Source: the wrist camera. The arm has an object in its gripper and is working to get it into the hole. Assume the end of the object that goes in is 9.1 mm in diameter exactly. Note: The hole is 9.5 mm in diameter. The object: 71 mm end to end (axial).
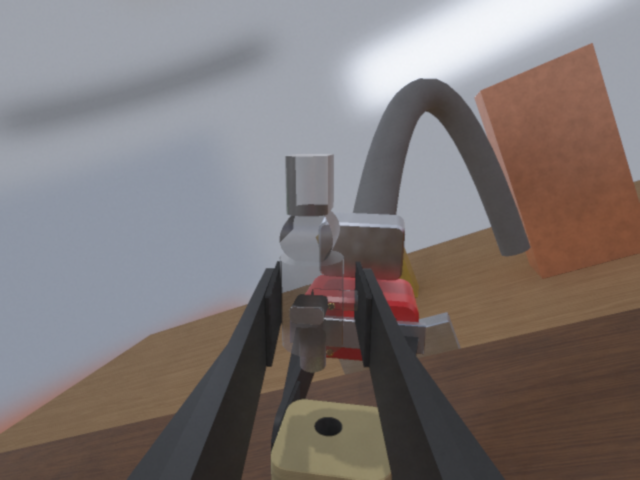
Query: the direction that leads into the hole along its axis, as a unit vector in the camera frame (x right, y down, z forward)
[-0.01, 0.97, 0.24]

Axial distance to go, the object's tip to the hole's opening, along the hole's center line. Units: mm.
23.8 mm

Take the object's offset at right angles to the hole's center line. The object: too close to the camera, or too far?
Too far

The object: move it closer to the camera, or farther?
Closer

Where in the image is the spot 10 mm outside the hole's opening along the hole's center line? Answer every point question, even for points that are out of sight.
[328, 402]

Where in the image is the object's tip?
[312, 365]

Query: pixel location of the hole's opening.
[328, 426]

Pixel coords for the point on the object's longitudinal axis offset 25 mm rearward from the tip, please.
[312, 298]

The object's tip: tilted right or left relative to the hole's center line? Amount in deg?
1° right

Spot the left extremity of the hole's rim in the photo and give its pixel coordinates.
[315, 426]

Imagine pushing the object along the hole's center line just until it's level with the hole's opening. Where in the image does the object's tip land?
[312, 424]
